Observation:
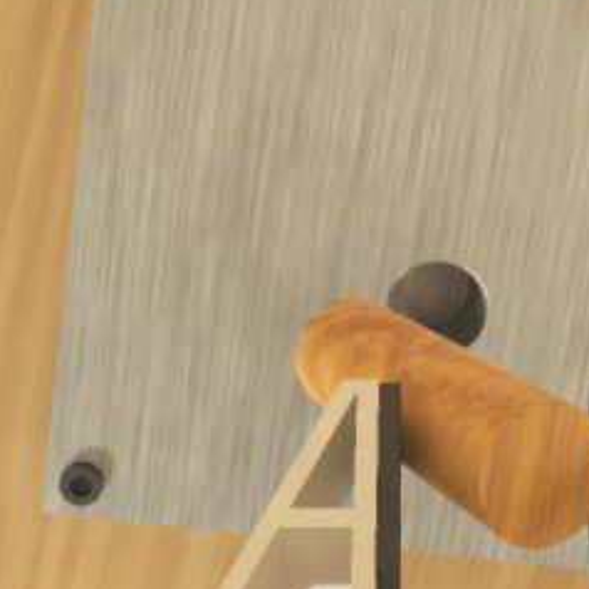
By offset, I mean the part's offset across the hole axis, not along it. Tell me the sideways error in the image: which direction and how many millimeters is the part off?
Left, 15.2 mm
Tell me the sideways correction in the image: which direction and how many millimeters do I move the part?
Right, 15.2 mm
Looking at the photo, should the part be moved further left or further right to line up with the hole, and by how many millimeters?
Further right, 15.2 mm
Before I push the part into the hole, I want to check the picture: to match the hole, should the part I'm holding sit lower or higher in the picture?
lower
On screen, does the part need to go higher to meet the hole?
No
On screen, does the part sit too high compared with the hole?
Yes
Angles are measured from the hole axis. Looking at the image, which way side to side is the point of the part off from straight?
Left
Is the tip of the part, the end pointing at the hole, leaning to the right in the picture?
No
